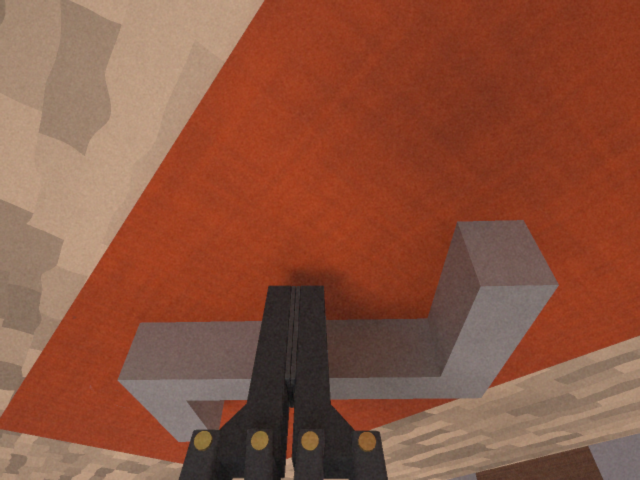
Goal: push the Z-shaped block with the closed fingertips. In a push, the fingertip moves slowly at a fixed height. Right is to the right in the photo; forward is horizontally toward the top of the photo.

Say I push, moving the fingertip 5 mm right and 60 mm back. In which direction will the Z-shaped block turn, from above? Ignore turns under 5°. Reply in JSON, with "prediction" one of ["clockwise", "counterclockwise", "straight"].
{"prediction": "straight"}

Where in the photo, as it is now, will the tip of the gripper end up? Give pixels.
[311, 371]

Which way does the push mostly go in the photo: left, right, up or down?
down

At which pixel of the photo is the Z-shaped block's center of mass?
[306, 359]
